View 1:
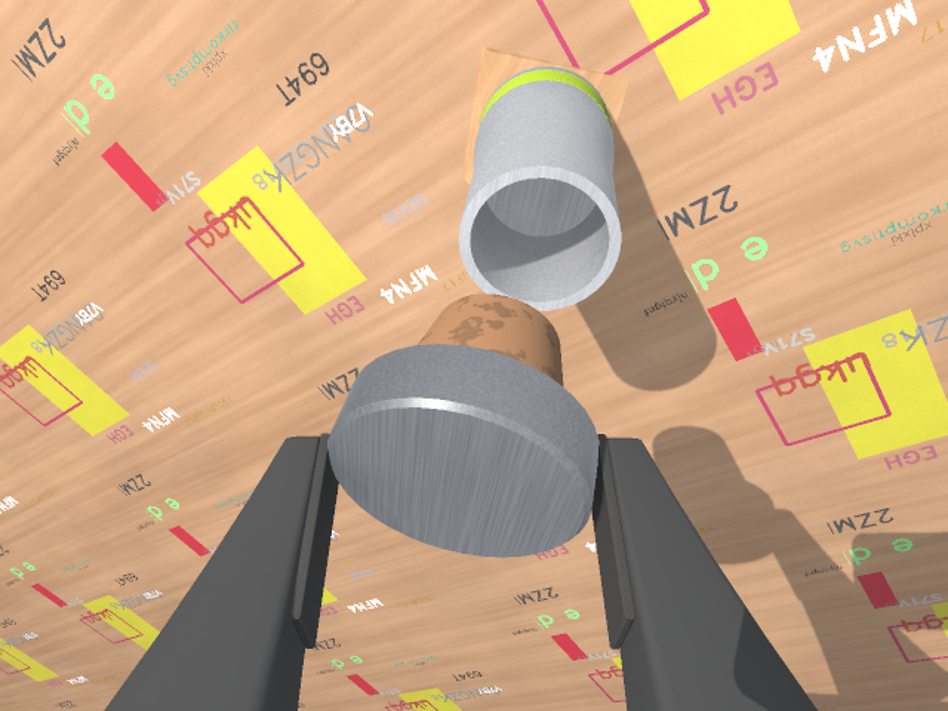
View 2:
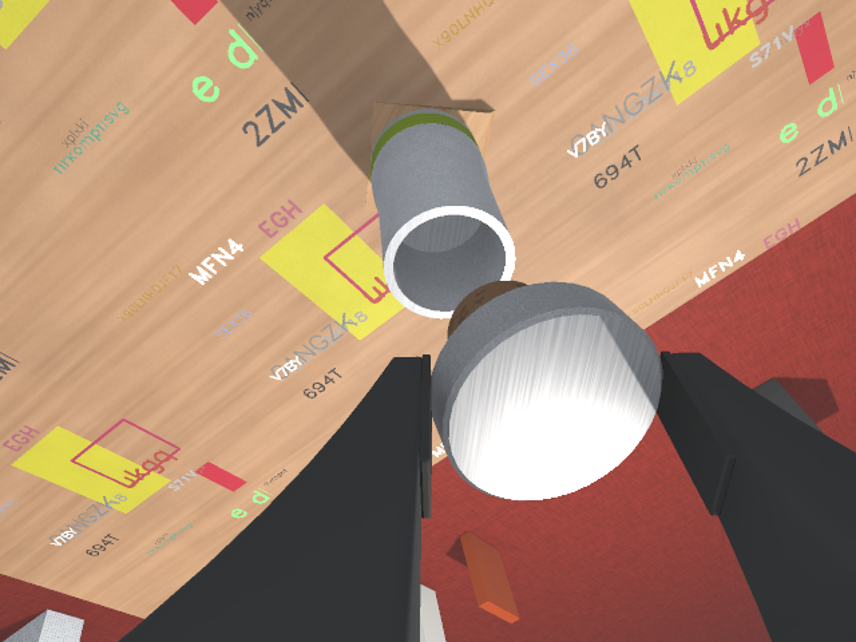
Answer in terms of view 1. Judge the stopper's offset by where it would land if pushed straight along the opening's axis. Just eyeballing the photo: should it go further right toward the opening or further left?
It should go further right.
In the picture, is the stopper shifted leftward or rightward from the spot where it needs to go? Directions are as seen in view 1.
It's shifted leftward.
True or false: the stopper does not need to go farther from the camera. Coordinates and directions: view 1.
True
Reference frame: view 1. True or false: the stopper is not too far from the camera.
False
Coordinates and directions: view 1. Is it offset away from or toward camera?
Away
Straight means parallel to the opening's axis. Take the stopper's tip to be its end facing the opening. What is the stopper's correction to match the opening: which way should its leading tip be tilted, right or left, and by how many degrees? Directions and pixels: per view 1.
Left, 7 degrees
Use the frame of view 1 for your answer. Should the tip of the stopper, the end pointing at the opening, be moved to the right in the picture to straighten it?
No
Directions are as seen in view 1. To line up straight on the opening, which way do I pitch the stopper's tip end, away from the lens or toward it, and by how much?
Away from the lens, 9°
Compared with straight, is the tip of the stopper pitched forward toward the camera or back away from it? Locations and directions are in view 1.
The tip is pitched forward toward the camera.
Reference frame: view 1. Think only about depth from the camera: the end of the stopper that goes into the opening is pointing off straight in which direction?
Toward the camera
